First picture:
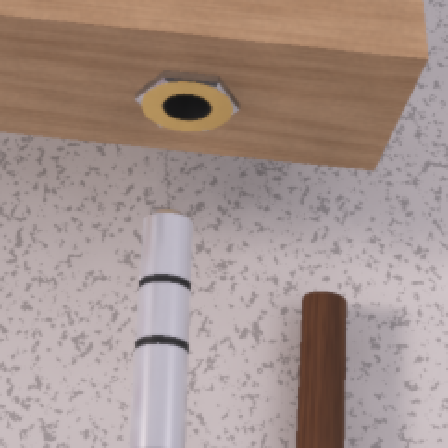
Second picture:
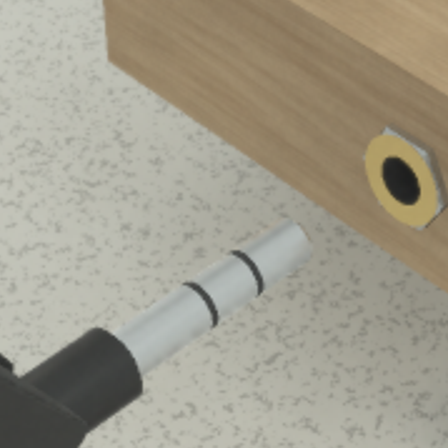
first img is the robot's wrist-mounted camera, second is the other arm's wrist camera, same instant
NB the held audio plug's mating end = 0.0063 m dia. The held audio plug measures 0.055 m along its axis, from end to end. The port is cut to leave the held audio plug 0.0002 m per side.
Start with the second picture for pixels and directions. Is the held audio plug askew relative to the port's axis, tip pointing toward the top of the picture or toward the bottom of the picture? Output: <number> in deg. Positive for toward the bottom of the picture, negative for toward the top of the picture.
-2

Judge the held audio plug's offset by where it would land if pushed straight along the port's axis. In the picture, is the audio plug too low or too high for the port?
It's too high in the picture.

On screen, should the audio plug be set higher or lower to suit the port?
lower

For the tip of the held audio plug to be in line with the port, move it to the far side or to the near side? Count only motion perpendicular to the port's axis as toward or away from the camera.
Near side

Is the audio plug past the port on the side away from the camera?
Yes

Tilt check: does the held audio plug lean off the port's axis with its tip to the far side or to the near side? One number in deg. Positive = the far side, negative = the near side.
0
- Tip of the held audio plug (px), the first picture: [167, 216]
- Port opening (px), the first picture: [187, 107]
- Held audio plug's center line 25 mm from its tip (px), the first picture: [158, 418]
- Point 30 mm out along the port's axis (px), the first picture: [171, 319]
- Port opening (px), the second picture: [400, 180]
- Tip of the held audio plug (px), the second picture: [298, 236]
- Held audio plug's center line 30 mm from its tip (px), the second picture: [115, 363]
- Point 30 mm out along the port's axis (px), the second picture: [223, 292]
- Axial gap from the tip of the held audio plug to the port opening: 0.0164 m
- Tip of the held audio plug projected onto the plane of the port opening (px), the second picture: [392, 177]
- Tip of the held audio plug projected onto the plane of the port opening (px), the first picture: [176, 107]

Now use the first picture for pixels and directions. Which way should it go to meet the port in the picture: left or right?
Right

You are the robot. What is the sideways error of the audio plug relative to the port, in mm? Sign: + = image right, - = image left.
-1.4 mm
